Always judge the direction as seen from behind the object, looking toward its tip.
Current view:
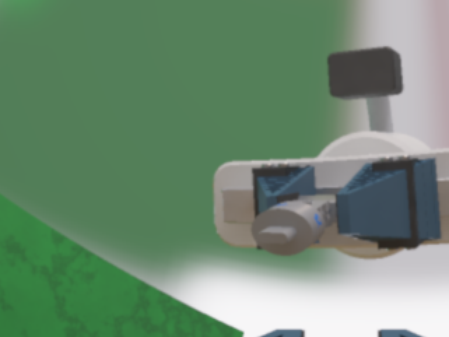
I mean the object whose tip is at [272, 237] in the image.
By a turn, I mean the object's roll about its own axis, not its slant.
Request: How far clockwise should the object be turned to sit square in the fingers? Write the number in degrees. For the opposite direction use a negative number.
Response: 0
